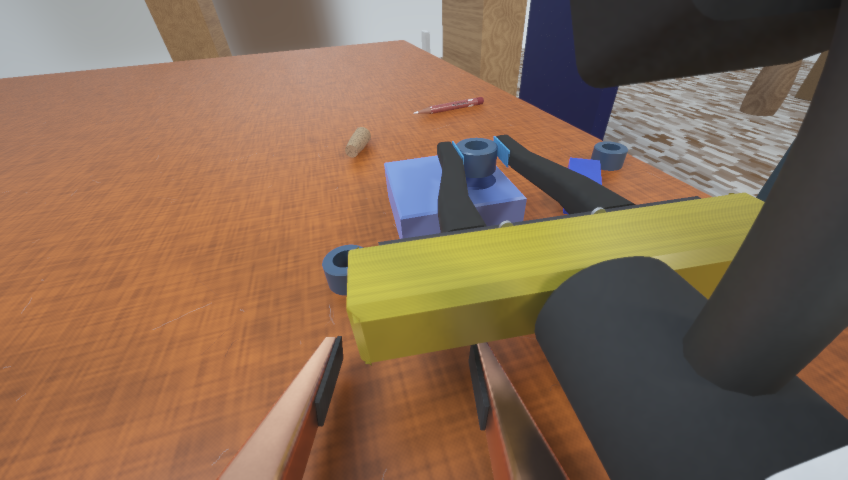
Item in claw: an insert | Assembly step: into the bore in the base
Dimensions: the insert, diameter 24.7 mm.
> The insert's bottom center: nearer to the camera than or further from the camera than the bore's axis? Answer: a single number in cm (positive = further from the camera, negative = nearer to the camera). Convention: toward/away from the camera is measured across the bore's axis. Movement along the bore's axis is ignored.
0.02

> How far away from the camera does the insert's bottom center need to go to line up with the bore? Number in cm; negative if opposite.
-0.02

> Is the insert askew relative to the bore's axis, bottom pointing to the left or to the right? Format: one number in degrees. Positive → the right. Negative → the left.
0

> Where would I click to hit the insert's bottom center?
(475, 168)

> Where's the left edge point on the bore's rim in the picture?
(454, 179)

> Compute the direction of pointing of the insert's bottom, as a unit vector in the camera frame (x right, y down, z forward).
[0.05, 0.78, 0.62]

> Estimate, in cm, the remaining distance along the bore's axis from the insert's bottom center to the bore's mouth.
0.73 cm

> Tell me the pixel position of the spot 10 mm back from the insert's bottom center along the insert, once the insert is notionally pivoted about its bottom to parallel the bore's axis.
(476, 153)

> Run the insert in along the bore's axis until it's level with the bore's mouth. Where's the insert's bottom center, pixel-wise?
(474, 179)

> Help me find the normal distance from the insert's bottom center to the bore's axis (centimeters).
0.02
